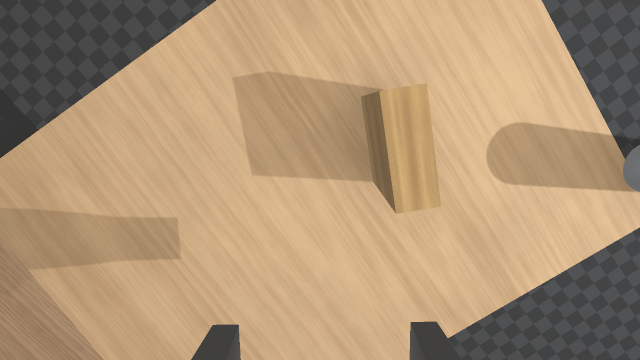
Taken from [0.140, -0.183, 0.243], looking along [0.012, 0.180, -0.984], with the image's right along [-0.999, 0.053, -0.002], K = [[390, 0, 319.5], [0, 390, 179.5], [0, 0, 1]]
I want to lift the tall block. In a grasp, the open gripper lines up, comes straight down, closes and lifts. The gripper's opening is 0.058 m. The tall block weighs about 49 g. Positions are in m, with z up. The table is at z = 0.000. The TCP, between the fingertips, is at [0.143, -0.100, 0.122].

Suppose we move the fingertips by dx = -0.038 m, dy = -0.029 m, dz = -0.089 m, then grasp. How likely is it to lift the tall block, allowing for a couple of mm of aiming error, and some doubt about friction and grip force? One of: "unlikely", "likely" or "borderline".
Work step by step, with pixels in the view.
Open fingertips: [336, 204] and [441, 202]
Their height above the table: 0.033 m
Way in: clear.
The fingers overlap it by 0.043 m from their tips.
Width at the pads: 0.019 m
Once gripped, the pads press on it head-on.
Weight: about 49 g
Center of mass: [394, 142], 0.026 m horizontally from the middle of where it's gripped
The pads can hold that.
Answer: likely
